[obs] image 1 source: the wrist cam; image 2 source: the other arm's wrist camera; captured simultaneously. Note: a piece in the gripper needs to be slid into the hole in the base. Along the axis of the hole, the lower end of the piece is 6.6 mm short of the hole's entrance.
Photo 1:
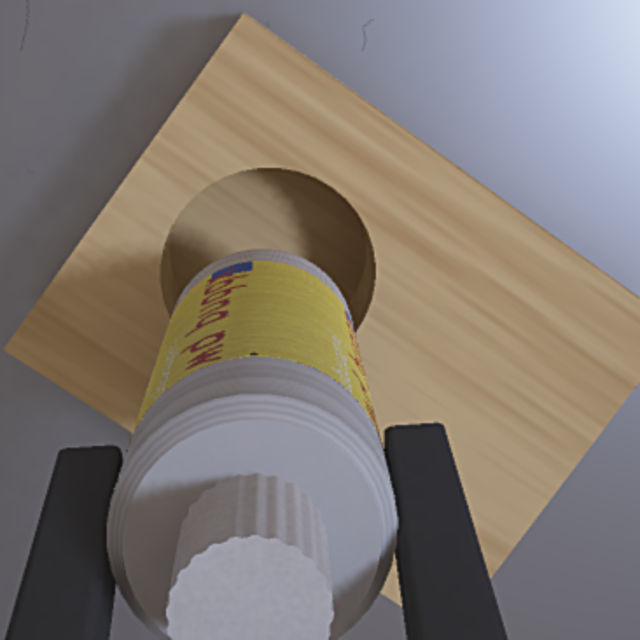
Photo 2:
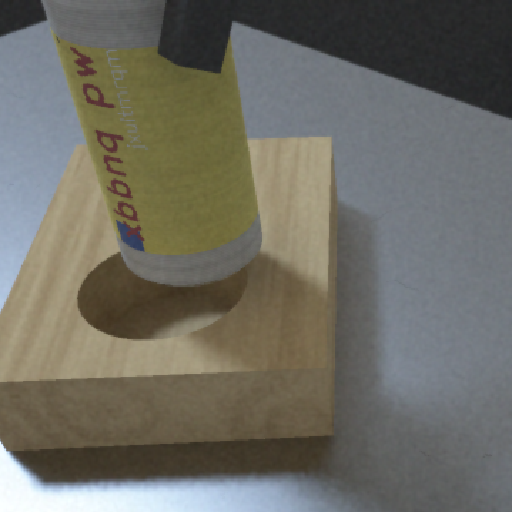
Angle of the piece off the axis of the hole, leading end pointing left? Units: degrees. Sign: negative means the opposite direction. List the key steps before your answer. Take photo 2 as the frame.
Leading end at (194, 250)
50 mm back along its center line: (141, 25)
If it were straight, that would be at (140, 25)
The difference has a component of 1.5 px right
At about 5.51 px/mm, that's 1.5 / 5.51 = 0.3 mm
Its rear end leans asin(0.3 / 50) = 0° that way
So: 0

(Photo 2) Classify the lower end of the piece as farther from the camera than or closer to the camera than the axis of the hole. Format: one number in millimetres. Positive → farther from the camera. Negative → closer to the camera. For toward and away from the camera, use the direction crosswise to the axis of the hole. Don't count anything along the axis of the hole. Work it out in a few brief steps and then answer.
Photo 2: leading end at (194, 250), hole at (163, 285)
Photo 1: leading end at (261, 334), hole at (268, 273)
Let g be the gap along the axis, d the offset away from photo 2's camera, and s the offset to the right in photo 2
s ≈ 8.9 mm
In photo 2 it looks 6.3 mm out along the axis: 0.82 g + 0.57 d - 0.02 s = 6.3
In photo 1 it looks -1.2 mm across the axis (right is positive): 0.94 d - 0.33 s = -1.2
Solving: g = 6.6 mm, d = 1.8 mm
So: 1.8

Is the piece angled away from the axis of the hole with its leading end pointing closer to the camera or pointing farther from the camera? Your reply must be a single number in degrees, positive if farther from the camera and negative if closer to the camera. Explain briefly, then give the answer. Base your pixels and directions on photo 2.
Leading end at (194, 250)
50 mm back along its center line: (141, 25)
If it were straight, that would be at (140, 25)
The difference has a component of 0.5 px closer to the camera
At about 2.09 px/mm, that's 0.5 / 2.09 = 0.2 mm
Its rear end leans asin(0.2 / 50) = 0° that way
So: 0

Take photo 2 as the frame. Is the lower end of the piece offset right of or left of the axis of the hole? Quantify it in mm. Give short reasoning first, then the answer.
Leading end at (194, 250), hole at (163, 285)
Gap along the axis ≈ 6.6 mm
Pushed straight in, it lands at (200, 273)
Its miss has a component of 38.8 px right
Scale that way ≈ 4.38 px/mm
Offset = 38.8 / 4.38 = 8.9 mm
So: Right, 8.9 mm
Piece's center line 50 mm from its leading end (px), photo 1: (255, 474)
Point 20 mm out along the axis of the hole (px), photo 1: (268, 308)
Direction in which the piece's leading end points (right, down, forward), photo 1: [-0.06, -0.12, 0.99]
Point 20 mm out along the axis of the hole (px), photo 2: (142, 210)
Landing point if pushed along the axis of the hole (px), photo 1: (261, 322)

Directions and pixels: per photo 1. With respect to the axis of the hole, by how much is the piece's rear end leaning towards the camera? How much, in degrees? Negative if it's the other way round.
0

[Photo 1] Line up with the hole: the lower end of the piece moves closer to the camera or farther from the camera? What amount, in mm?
Closer, 9.0 mm

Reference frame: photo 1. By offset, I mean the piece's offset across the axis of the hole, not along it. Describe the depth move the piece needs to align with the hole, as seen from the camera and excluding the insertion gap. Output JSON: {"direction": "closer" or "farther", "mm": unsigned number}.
{"direction": "closer", "mm": 9.0}
